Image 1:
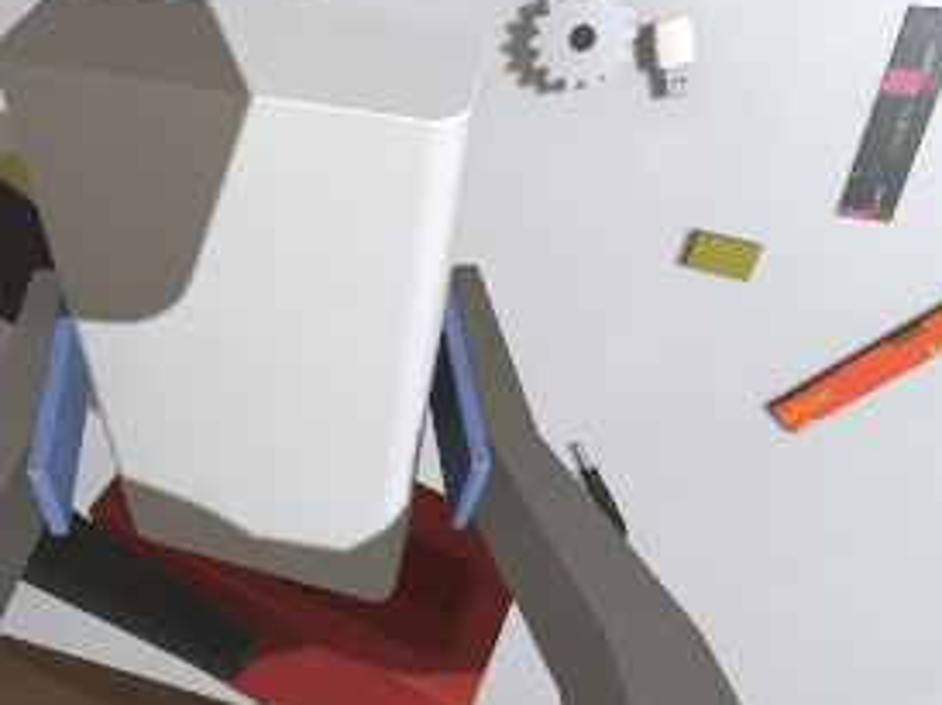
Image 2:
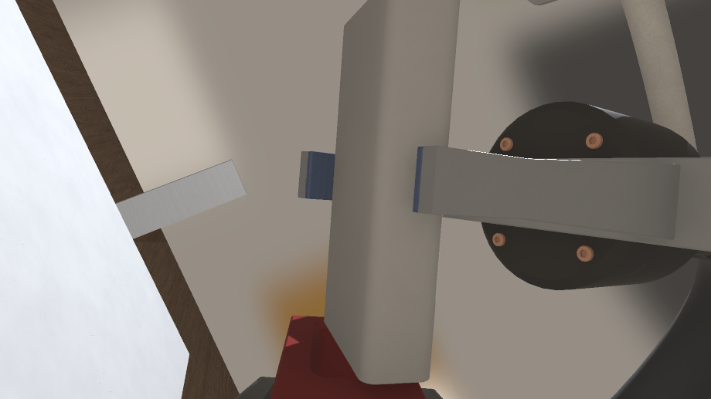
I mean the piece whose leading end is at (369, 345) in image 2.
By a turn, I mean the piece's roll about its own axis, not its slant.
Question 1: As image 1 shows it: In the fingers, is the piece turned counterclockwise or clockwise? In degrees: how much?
Clockwise, 18.7°

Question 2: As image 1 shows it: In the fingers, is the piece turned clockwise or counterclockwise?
Clockwise

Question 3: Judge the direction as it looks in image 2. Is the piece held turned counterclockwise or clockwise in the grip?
Clockwise

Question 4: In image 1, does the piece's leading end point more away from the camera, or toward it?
Away
